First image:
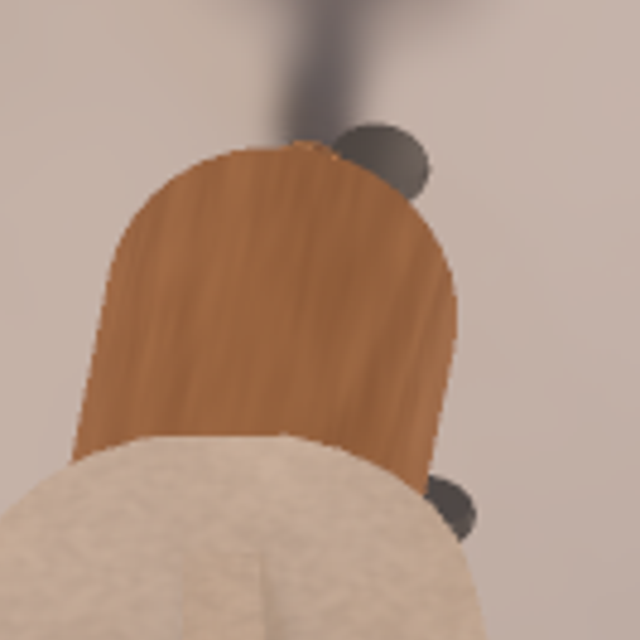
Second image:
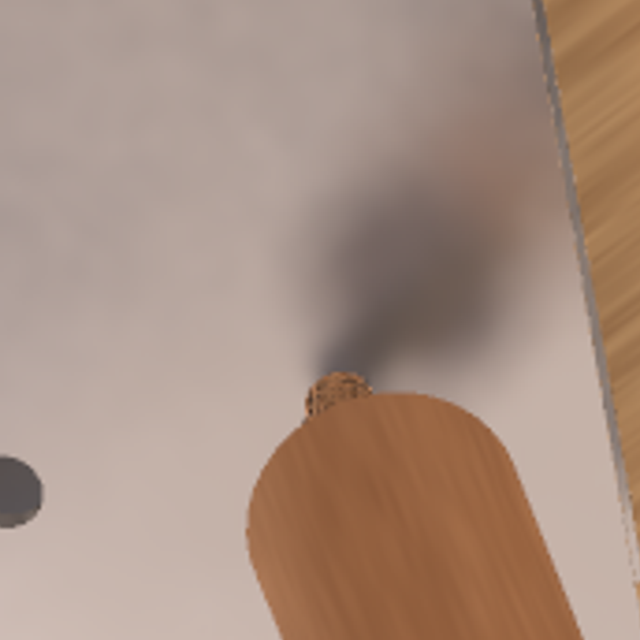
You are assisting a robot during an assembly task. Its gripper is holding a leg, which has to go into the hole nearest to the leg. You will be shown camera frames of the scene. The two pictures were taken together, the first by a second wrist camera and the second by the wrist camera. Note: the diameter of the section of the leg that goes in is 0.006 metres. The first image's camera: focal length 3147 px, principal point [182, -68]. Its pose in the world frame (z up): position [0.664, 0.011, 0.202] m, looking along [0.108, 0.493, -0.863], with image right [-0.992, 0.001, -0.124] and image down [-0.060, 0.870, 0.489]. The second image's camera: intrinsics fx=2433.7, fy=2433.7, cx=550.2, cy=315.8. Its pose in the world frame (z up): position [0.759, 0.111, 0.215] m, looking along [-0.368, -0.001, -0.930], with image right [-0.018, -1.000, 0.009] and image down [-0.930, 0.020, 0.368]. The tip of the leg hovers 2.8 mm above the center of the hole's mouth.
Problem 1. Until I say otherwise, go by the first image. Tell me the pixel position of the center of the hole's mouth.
[378, 167]
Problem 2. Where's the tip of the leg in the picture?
[307, 180]
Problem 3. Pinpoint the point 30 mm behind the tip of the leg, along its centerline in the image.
[270, 365]
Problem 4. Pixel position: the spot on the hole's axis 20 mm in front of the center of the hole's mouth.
[355, 347]
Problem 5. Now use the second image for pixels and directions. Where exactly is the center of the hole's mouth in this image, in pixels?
[339, 438]
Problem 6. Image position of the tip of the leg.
[338, 403]
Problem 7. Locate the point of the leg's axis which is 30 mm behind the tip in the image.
[404, 566]
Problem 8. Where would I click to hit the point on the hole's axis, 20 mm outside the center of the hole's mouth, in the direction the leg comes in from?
[320, 544]
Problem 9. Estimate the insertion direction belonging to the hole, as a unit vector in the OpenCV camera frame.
[-0.01, -0.37, 0.93]
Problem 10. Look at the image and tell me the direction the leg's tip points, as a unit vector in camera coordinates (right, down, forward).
[-0.24, -0.36, 0.90]
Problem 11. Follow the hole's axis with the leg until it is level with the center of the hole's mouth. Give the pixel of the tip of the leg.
[340, 390]
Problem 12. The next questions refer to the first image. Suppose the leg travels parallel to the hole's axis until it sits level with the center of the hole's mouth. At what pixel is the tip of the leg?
[311, 157]
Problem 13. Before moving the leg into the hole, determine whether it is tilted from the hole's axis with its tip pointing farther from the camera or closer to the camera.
Farther
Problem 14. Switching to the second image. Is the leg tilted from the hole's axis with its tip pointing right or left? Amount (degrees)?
Left, 13.1°
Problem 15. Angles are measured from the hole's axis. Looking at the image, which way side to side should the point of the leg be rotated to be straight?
Right
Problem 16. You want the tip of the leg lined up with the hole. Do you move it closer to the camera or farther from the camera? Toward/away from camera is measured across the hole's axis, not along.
Farther
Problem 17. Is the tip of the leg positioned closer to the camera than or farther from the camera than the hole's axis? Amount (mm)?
Closer, 5 mm
